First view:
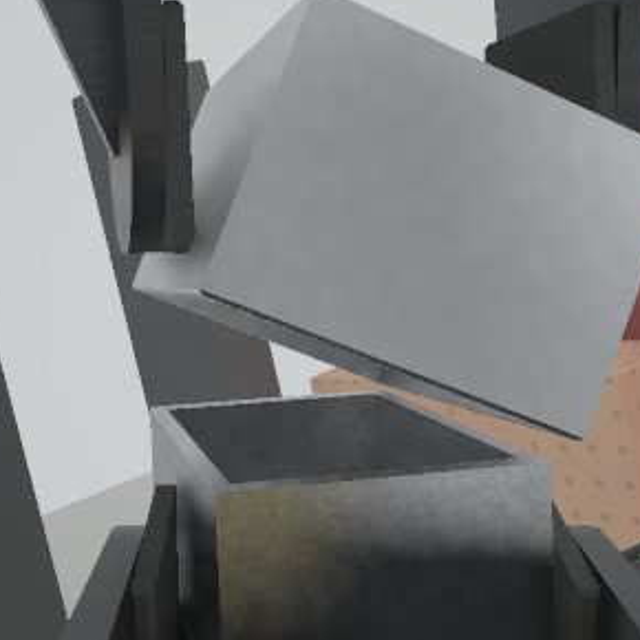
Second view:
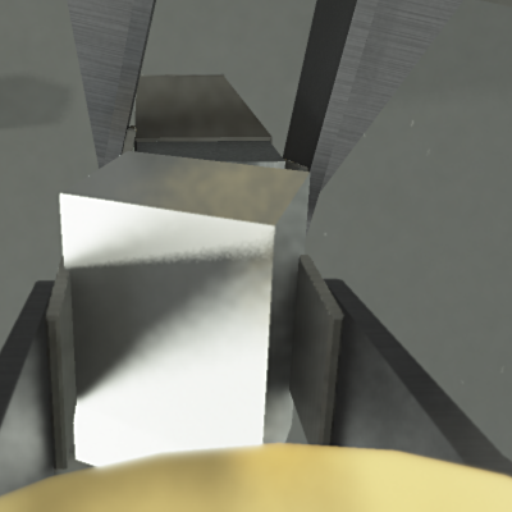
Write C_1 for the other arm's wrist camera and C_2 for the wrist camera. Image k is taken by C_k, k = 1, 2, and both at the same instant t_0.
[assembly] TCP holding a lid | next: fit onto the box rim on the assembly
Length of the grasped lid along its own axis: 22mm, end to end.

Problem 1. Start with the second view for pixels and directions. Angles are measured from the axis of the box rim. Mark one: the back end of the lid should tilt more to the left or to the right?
right
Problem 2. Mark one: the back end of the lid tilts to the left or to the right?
left
